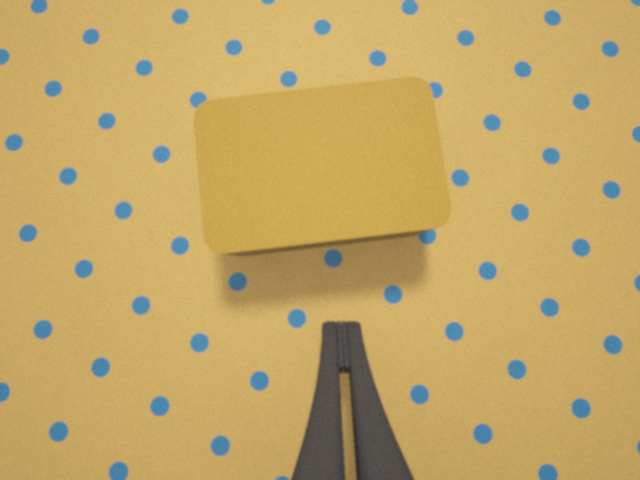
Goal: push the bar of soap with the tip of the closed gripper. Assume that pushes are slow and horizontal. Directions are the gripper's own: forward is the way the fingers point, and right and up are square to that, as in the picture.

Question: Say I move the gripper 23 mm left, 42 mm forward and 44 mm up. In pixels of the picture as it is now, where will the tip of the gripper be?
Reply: [288, 183]

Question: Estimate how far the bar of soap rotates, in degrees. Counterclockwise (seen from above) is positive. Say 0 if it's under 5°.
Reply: -22

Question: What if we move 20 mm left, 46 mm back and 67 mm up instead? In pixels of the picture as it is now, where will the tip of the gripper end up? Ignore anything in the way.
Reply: [257, 307]

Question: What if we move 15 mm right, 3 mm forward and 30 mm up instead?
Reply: [384, 267]

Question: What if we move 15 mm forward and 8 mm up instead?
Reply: [339, 284]

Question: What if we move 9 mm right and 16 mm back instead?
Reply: [366, 358]

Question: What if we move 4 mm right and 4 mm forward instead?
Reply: [349, 317]
